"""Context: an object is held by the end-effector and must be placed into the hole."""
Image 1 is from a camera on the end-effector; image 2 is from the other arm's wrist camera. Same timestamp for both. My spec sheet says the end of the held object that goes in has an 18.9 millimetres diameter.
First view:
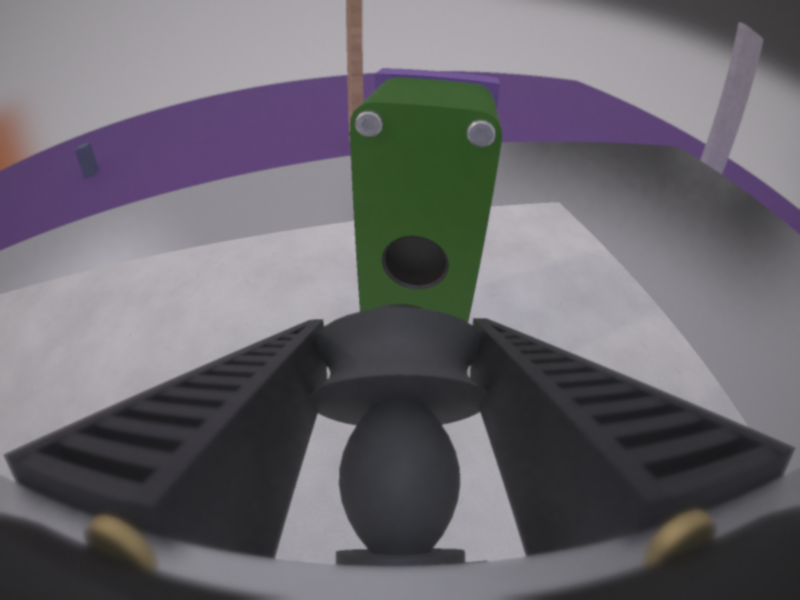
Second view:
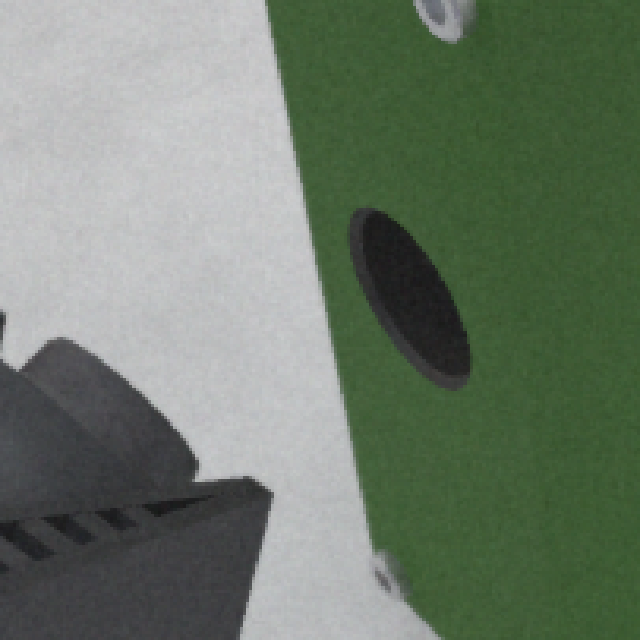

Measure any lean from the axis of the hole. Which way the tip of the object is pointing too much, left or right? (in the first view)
It points too much to the left.

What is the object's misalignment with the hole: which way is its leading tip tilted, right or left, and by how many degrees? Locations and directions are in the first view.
Left, 11 degrees

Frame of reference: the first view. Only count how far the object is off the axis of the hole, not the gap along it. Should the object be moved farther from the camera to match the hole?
Yes

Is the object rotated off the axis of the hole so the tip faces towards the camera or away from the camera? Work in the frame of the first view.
towards

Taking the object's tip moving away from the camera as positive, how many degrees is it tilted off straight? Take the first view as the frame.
-13°
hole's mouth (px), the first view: (414, 264)
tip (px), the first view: (398, 323)
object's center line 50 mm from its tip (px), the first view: (400, 544)
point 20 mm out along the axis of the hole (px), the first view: (405, 308)
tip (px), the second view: (127, 404)
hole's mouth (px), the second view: (408, 300)
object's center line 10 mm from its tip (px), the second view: (55, 481)
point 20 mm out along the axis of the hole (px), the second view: (247, 393)
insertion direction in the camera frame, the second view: [0.78, -0.51, 0.36]
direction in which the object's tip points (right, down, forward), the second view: [0.63, -0.73, 0.26]
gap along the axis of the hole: 32.2 mm
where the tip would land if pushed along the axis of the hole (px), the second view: (399, 249)
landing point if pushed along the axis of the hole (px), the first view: (415, 246)

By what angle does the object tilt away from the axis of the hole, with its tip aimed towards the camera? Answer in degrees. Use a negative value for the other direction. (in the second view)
3

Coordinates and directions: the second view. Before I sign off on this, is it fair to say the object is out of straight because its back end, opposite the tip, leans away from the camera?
Yes
